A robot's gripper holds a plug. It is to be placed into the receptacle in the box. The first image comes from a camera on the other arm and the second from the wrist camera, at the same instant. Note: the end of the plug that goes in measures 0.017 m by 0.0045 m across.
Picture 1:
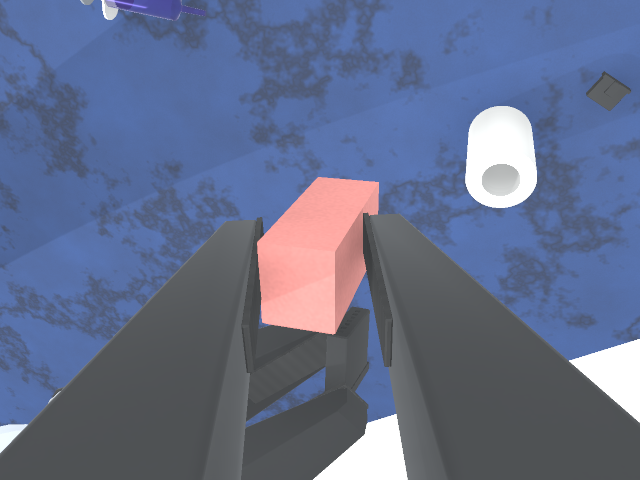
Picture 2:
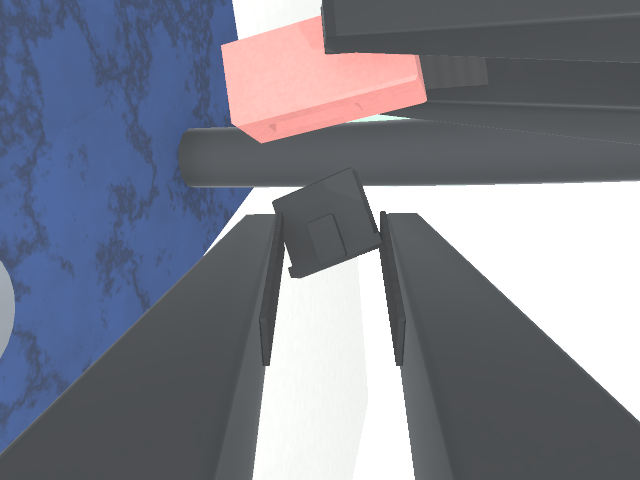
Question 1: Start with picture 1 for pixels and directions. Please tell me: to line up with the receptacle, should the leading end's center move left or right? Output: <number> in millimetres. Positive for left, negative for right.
4

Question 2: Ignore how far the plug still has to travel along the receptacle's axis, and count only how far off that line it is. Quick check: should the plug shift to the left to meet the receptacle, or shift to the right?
It should shift to the left.

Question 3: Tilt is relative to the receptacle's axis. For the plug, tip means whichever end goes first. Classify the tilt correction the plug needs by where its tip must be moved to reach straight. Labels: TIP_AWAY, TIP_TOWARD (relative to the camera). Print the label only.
TIP_TOWARD

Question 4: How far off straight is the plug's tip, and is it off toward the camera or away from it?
10°, away from the camera

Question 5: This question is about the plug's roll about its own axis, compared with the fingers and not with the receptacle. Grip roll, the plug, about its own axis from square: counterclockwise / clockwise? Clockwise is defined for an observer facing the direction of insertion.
counterclockwise

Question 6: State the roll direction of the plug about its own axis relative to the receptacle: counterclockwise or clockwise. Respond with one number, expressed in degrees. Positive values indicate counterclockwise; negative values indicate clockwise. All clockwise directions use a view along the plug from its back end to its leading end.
3

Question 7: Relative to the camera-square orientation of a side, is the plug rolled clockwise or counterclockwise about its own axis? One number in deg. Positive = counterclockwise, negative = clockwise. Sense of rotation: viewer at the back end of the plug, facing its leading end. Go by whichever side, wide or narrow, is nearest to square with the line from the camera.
16

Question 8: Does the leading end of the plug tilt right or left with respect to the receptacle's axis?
right

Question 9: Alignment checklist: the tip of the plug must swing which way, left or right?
left

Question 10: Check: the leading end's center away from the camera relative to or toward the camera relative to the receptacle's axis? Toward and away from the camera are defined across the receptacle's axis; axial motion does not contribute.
away
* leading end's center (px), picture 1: (349, 320)
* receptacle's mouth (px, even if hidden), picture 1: (328, 276)
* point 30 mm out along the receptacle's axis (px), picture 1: (329, 396)
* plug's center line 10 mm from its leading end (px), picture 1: (347, 363)
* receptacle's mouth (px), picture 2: (315, 118)
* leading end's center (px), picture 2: (314, 186)
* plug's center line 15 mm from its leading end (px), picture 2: (339, 259)
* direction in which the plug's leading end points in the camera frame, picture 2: [-0.31, -0.93, 0.20]
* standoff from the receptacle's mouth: 12 mm
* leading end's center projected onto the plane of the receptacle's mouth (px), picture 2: (305, 127)
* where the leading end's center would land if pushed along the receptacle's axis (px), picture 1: (350, 271)

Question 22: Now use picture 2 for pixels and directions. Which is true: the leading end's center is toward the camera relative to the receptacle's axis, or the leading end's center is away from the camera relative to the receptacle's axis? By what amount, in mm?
away, 4 mm

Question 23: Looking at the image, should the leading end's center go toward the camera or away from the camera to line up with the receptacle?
toward
